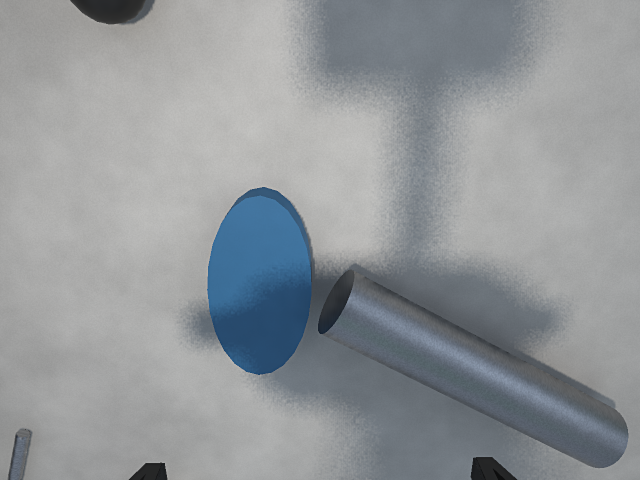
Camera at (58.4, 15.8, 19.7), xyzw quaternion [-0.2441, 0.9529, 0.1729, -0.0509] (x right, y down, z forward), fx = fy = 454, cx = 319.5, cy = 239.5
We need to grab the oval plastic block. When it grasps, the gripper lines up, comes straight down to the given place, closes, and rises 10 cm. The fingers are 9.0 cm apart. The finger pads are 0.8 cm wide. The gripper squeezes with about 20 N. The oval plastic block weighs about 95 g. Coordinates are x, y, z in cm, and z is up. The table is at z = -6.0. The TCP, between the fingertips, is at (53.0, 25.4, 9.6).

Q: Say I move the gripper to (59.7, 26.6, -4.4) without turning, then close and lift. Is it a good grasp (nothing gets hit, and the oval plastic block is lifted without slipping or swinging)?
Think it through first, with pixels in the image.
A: Open fingertips: (121, 236) and (281, 234)
Their height above the table: 1.6 cm
Way in: a finger hits the oval plastic block at (282, 241).
Answer: No.

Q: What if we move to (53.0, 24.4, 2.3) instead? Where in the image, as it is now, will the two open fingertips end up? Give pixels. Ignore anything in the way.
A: (226, 318) and (431, 314)

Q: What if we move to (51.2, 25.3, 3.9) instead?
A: (248, 371) and (463, 367)

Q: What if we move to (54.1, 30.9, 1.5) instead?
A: (152, 400) and (334, 397)

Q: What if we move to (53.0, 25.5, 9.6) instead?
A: (166, 473) and (470, 467)

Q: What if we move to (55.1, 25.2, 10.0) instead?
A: (92, 452) and (417, 446)

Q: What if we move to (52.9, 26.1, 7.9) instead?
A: (174, 443) and (444, 439)
